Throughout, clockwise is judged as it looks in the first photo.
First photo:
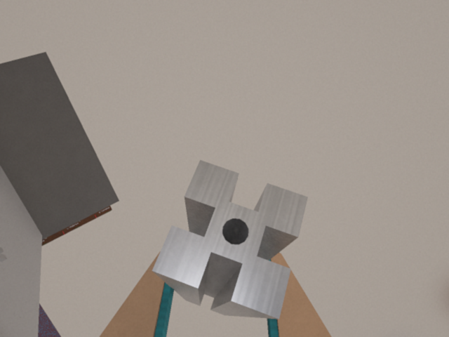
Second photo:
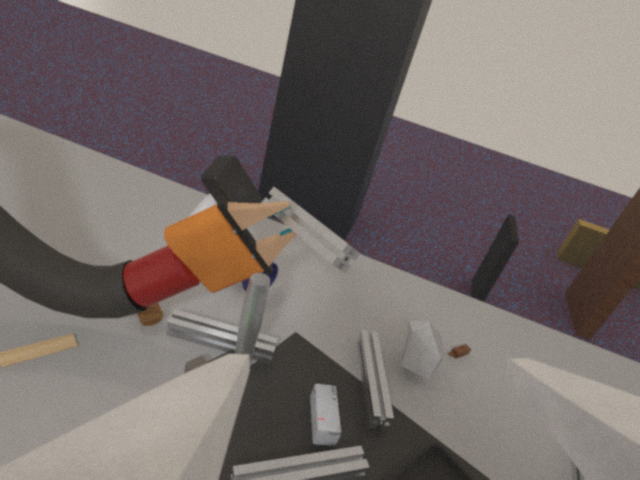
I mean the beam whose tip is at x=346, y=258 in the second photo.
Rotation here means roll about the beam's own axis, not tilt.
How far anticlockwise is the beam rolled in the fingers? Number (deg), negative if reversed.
-18
